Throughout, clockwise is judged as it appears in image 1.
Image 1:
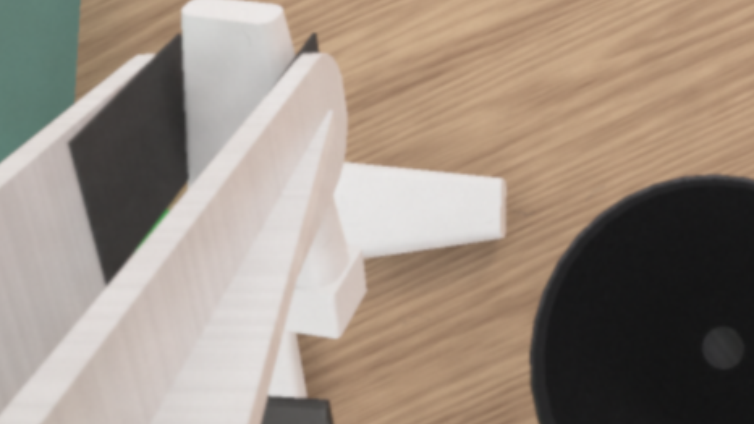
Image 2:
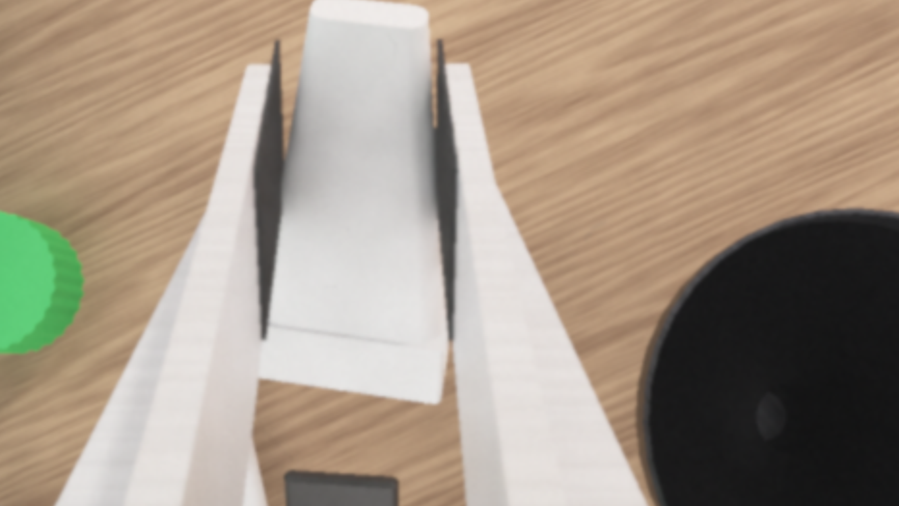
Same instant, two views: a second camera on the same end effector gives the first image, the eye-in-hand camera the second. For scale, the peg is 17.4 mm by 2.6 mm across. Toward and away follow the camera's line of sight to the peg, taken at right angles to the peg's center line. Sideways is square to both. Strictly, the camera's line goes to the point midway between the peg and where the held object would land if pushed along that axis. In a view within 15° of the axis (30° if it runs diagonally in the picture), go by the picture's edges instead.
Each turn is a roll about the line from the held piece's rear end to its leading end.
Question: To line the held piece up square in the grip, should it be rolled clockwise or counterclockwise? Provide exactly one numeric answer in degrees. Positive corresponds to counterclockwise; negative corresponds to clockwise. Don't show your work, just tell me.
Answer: 9
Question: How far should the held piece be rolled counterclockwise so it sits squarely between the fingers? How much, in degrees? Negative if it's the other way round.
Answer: 9
